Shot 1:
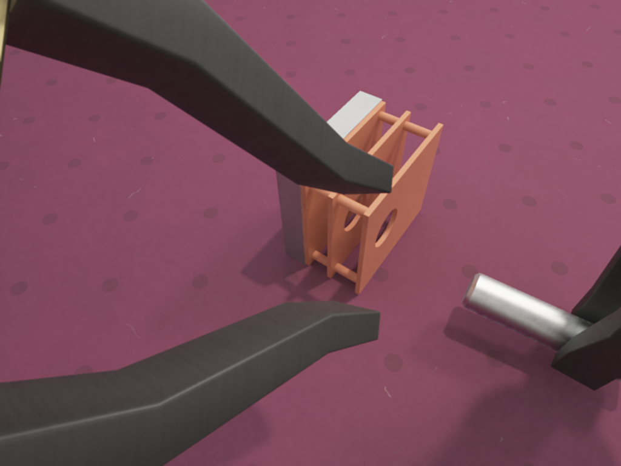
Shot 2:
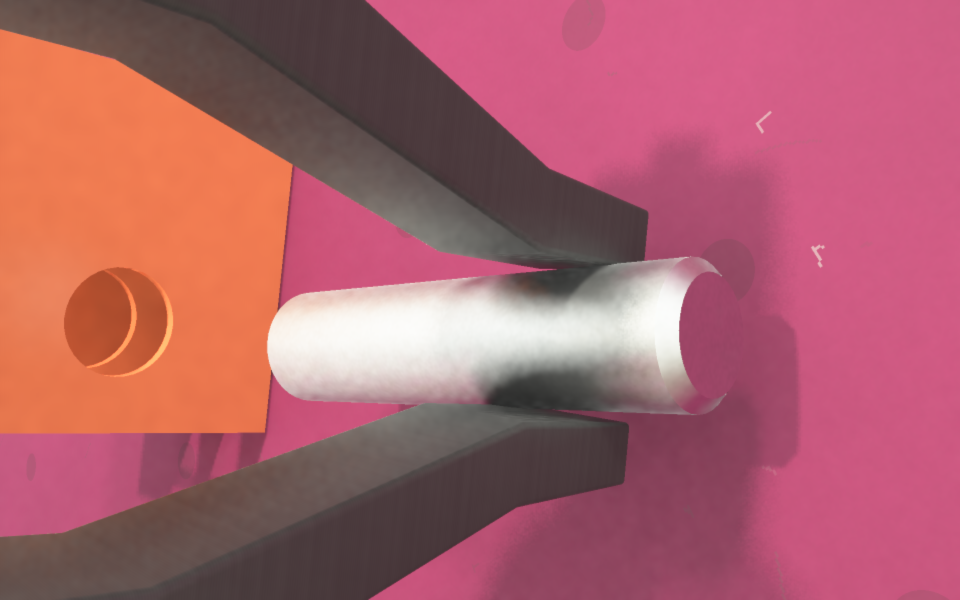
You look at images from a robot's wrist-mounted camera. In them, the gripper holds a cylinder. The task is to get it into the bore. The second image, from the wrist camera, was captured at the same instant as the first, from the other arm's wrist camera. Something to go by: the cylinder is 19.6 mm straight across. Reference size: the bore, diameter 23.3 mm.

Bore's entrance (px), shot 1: [386, 227]

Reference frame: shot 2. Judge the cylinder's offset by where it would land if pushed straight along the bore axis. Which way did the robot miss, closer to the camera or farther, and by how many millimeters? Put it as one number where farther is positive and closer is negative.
+14.1 mm

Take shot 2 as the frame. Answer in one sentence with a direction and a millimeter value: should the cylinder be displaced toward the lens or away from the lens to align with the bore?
It should be displaced 14.1 mm toward the lens.
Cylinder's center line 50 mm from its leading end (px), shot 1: [567, 334]

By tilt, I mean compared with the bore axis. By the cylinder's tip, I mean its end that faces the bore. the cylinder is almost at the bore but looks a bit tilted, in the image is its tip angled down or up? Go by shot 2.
its tip is angled down.
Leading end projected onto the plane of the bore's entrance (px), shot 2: [182, 329]
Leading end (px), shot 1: [468, 288]
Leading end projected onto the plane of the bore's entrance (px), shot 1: [383, 244]
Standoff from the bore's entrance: 50.4 mm
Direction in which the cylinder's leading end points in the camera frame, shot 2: [-0.73, 0.05, 0.69]
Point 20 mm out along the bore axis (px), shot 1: [420, 244]
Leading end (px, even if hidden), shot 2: [306, 346]
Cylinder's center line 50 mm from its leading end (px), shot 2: [510, 340]

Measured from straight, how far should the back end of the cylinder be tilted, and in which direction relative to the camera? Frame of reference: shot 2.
3°, toward the camera

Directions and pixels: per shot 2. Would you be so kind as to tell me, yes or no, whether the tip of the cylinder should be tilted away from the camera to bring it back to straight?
Yes
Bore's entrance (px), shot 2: [120, 322]
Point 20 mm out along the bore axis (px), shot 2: [161, 327]
